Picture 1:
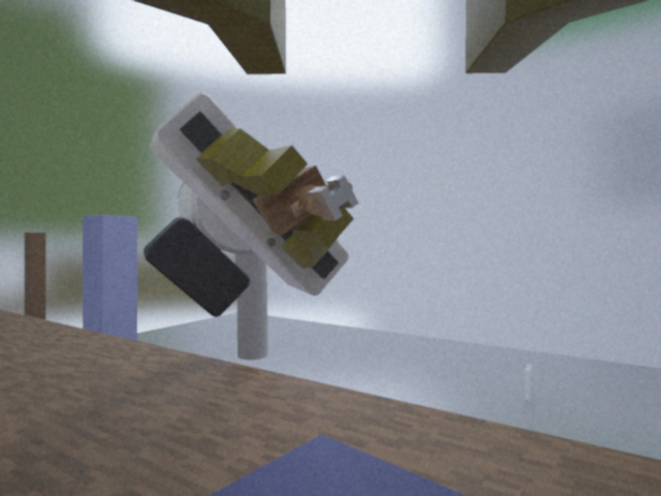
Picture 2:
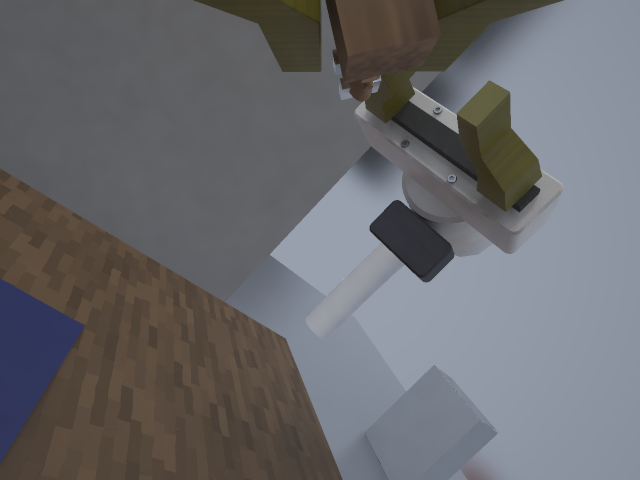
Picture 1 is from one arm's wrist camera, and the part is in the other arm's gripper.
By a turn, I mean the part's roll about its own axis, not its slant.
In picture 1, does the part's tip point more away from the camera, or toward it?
Toward
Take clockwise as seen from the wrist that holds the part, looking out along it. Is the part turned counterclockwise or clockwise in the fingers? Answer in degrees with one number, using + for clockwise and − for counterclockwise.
-13.0
